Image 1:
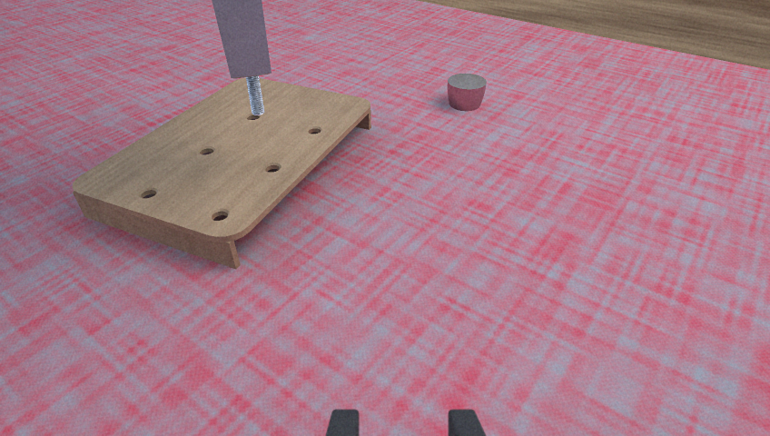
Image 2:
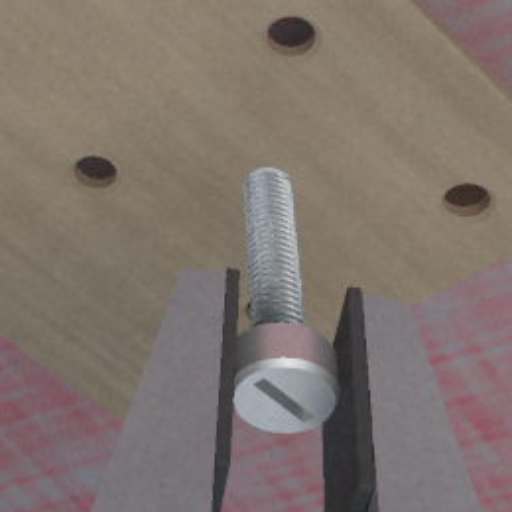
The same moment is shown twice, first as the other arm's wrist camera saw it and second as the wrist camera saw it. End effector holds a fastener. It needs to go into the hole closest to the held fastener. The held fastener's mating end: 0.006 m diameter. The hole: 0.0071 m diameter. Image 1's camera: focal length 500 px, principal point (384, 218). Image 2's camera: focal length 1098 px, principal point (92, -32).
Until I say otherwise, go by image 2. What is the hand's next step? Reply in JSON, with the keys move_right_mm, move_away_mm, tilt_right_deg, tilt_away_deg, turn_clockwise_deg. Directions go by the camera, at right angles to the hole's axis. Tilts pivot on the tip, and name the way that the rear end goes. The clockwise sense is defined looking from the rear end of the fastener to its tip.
{"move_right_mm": 3.6, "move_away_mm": -1.3, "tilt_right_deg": -3, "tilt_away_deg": 1, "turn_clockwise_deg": 0}
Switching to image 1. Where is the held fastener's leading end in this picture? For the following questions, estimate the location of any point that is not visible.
(258, 112)
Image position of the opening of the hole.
(272, 167)
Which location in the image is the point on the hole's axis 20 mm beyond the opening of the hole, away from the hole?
(266, 132)
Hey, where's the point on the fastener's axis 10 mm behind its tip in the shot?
(255, 93)
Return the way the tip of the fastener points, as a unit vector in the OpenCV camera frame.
[-0.02, 0.75, 0.66]
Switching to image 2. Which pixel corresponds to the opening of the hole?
(291, 40)
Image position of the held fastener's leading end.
(267, 183)
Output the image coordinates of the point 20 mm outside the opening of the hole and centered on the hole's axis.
(294, 128)
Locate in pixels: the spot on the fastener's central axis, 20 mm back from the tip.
(277, 307)
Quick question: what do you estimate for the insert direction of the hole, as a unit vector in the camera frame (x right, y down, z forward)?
[0.13, -0.53, 0.84]
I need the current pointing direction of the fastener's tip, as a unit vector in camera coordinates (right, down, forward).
[0.08, -0.52, 0.85]
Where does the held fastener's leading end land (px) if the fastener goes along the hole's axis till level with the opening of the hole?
(266, 47)
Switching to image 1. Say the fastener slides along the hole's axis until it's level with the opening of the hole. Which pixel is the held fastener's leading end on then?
(267, 164)
